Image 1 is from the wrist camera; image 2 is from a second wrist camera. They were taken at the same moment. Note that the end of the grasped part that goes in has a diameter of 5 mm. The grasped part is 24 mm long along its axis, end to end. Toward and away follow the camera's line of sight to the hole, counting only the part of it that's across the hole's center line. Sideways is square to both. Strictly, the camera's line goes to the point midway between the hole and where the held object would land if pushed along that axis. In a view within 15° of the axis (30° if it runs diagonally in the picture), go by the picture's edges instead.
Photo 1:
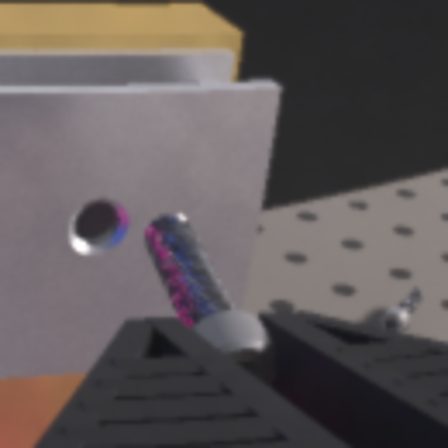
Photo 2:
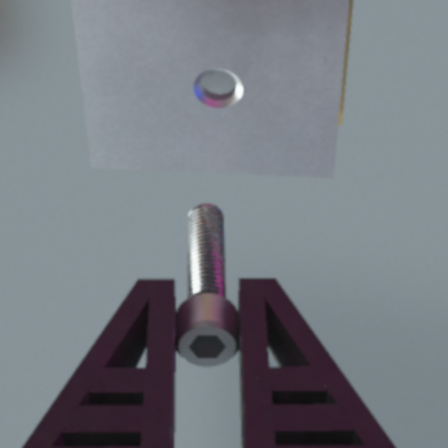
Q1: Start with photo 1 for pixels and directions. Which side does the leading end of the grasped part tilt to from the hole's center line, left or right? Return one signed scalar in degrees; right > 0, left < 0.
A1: +7
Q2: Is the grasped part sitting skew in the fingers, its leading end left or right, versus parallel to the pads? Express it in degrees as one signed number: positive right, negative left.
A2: 0
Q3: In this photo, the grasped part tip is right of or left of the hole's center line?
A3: Right
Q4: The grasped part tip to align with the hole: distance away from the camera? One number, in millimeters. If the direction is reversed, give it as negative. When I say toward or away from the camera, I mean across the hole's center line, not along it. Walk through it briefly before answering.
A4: Photo 1: leading end at (166, 232), hole at (99, 226)
Photo 2: leading end at (206, 216), hole at (217, 88)
Let g be the gap along the axis, d the offset away from photo 1's camera, and s the offset to the right in photo 1
s ≈ 5.5 mm
In photo 1 it looks 4.5 mm out along the axis: 0.53 g + 0.85 d - 0.03 s = 4.5
In photo 2 it looks 17.9 mm out along the axis: 0.59 g - 0.57 d + 0.56 s = 17.9
Solving: g = 19.0 mm, d = -6.3 mm
So: +6.3
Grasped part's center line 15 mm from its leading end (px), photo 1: (207, 316)
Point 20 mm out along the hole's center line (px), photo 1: (156, 309)
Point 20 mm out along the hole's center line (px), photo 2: (207, 177)
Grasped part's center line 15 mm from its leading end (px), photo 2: (206, 290)
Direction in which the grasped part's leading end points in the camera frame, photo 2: [0.00, -0.53, 0.84]
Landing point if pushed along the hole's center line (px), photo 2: (216, 131)
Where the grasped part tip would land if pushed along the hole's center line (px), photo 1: (110, 162)
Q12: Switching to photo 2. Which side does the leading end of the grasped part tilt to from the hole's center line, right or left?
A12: Left
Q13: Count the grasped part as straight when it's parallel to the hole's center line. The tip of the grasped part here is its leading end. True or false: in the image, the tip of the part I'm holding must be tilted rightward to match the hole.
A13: True
